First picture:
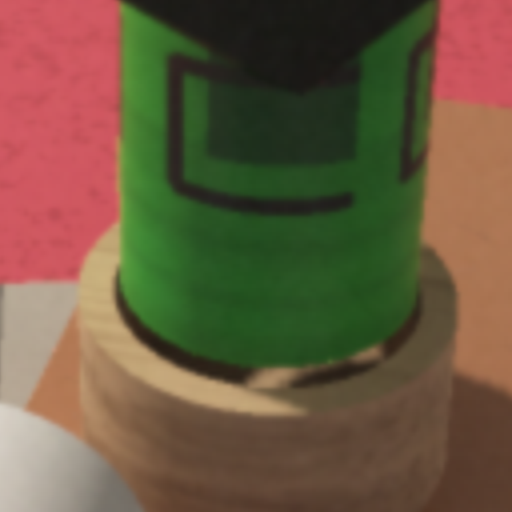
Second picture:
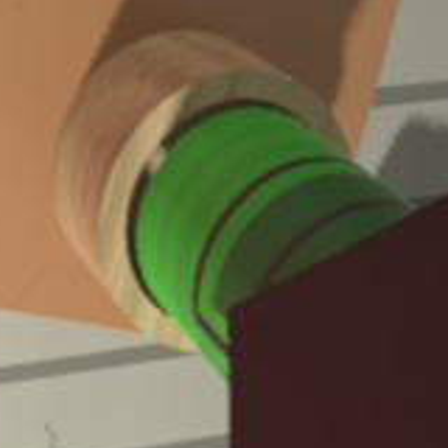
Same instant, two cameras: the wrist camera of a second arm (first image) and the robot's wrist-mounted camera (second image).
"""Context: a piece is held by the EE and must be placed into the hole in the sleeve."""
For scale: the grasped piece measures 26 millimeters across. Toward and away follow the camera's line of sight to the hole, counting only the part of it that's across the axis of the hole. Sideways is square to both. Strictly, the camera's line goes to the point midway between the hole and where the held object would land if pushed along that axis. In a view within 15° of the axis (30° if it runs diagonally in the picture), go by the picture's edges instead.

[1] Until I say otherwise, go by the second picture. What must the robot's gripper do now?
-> It's lined up and straight, so slide it straight in.
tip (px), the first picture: [267, 276]
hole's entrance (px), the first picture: [266, 288]
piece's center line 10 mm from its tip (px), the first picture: [270, 180]
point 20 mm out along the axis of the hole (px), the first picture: [272, 92]
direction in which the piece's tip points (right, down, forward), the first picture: [0.02, 0.89, 0.45]
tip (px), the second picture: [239, 221]
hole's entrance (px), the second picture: [232, 216]
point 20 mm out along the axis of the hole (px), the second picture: [315, 295]
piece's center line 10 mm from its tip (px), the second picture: [279, 258]
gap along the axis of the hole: 1.4 mm
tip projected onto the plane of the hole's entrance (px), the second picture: [234, 216]
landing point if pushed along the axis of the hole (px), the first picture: [266, 289]
